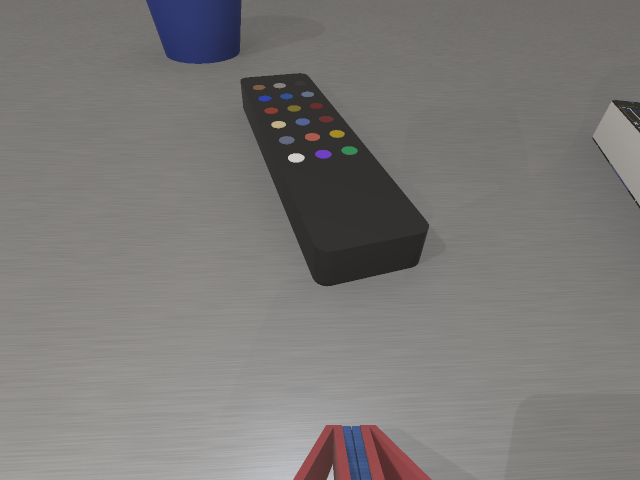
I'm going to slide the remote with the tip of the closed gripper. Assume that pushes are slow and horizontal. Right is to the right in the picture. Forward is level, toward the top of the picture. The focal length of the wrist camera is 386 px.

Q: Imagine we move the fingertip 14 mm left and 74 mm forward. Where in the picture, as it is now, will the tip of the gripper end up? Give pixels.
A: (299, 228)

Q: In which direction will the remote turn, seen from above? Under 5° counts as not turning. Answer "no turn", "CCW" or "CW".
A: no turn

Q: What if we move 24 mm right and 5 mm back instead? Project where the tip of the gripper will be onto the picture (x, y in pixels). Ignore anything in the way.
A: (461, 468)

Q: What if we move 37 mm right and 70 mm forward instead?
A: (442, 239)

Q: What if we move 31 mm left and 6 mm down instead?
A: (217, 451)

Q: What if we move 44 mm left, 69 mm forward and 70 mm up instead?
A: (168, 10)
